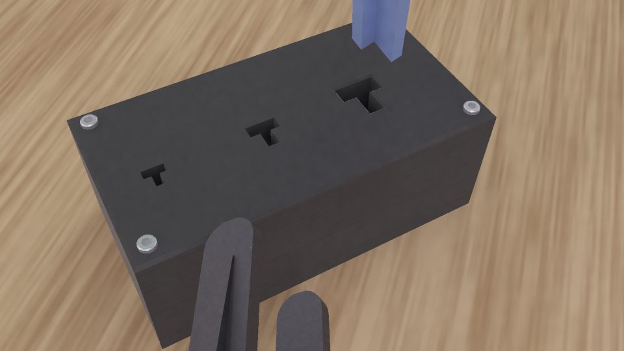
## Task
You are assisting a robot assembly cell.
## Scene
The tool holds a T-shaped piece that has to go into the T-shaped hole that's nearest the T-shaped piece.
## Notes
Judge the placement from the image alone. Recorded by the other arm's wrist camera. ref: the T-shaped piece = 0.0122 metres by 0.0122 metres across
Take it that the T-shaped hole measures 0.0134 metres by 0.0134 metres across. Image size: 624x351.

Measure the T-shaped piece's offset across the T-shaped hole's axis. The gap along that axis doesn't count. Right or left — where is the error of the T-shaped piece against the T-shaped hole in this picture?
Right
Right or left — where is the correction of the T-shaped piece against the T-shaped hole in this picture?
Left
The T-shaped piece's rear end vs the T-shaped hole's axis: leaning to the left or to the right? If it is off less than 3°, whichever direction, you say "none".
none
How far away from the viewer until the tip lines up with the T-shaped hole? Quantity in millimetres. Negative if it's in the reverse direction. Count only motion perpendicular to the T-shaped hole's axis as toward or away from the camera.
2.0
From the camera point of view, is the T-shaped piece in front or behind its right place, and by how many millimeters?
In front, 2.0 mm
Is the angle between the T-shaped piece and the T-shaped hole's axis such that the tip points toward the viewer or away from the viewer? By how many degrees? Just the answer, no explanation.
Away, 21°
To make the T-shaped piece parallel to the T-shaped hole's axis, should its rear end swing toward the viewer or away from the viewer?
Away
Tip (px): [383, 42]
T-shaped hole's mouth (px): [365, 95]
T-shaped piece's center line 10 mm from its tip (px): [385, 23]
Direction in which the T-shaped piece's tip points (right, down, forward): [0.05, 0.32, 0.94]
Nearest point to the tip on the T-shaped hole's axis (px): [371, 37]
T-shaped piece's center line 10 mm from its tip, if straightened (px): [386, 12]
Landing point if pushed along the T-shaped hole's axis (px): [375, 101]
